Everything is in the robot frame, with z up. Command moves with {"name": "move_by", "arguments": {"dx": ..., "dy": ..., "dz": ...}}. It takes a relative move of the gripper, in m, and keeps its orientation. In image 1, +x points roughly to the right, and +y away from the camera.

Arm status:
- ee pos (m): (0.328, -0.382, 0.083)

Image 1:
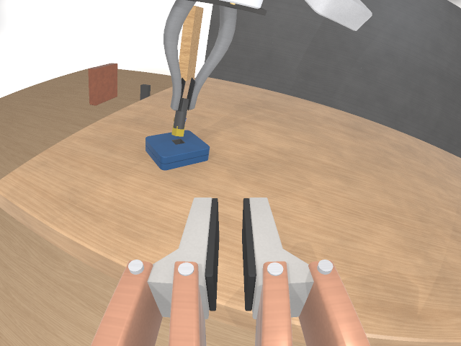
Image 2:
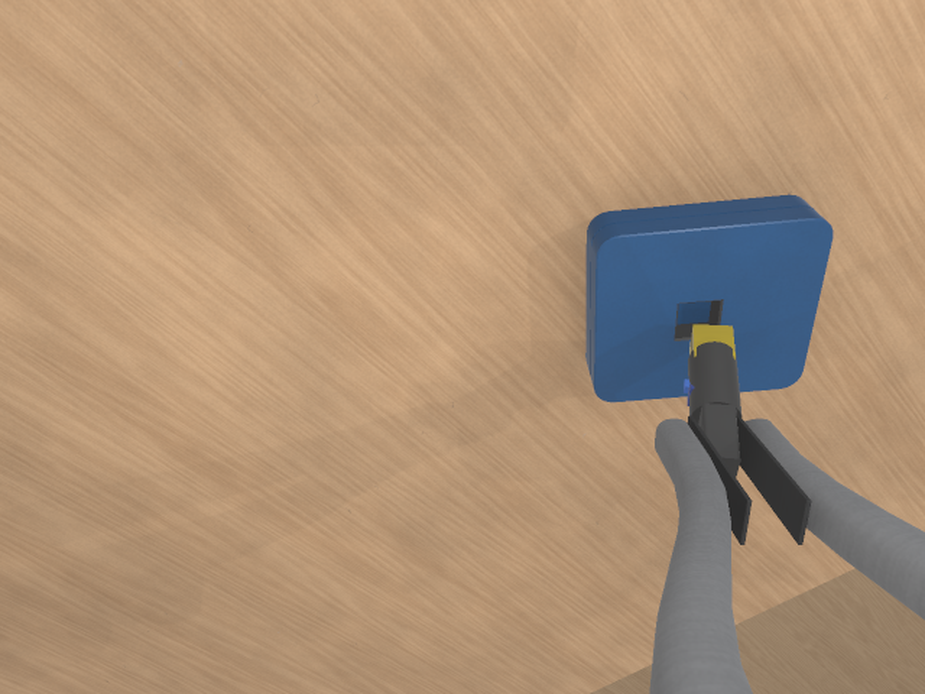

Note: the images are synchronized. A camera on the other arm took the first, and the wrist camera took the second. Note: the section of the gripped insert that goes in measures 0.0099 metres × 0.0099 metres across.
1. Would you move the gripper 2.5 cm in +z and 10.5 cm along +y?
{"name": "move_by", "arguments": {"dx": 0.000, "dy": 0.105, "dz": 0.025}}
